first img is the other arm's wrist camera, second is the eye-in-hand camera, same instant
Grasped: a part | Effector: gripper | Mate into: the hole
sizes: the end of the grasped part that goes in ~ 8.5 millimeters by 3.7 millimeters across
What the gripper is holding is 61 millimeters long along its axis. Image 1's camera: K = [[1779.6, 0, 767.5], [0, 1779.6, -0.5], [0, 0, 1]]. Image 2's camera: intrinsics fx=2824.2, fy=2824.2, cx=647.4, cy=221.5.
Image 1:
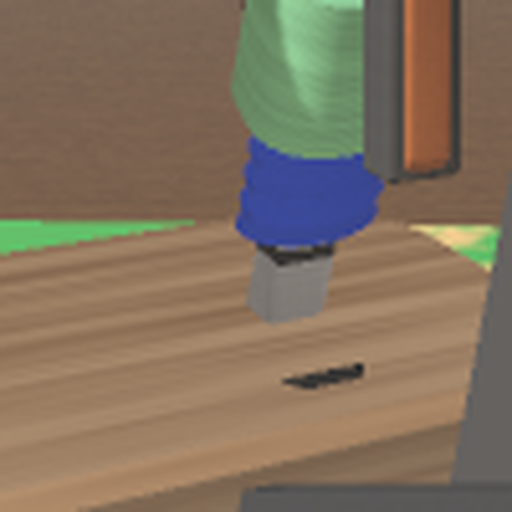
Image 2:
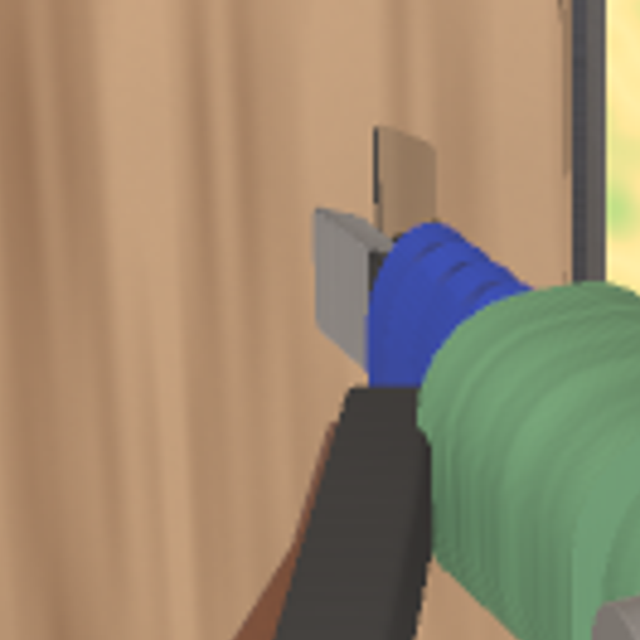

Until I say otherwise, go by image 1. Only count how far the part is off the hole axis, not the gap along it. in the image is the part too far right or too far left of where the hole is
too far left
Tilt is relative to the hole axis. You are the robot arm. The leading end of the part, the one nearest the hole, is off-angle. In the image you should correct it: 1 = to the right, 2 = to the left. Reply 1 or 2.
1
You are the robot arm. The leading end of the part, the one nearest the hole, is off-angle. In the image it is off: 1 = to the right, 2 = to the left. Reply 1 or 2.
2
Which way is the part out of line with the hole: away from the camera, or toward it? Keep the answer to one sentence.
It is out of line away from the camera.
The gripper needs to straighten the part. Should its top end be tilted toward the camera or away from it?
away
